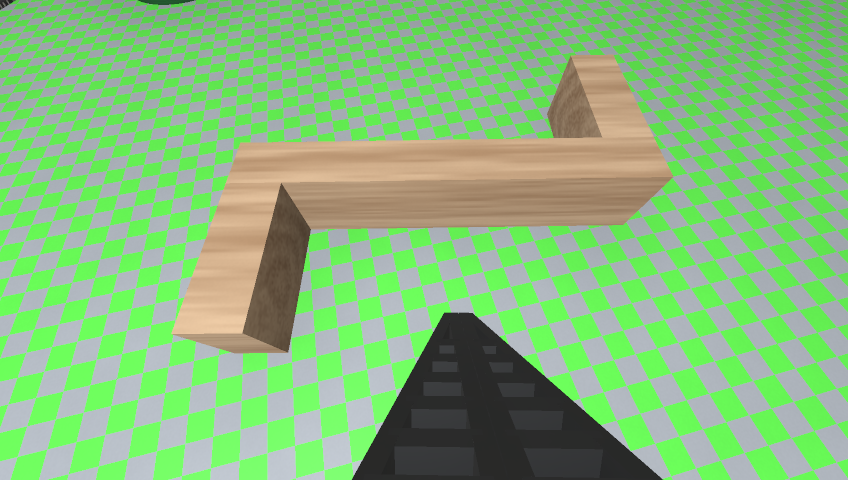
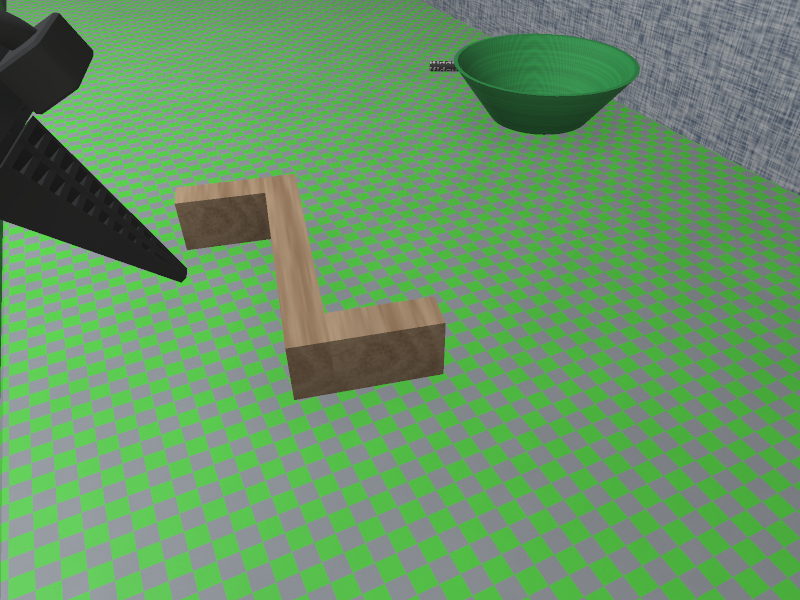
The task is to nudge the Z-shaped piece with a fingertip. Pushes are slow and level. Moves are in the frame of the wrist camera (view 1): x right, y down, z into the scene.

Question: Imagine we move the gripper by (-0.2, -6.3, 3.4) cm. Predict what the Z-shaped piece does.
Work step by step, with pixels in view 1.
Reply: The push goes from (458, 318) to (445, 154).
In view 1, it goes mostly up.
The center of mass is at (445, 186). Projected to the push's height, it's at (446, 175).
The push's line passes through the center of mass.
Pushing up, through the center of mass, slides it with almost no turn.
Answer: It slides along with almost no turn.
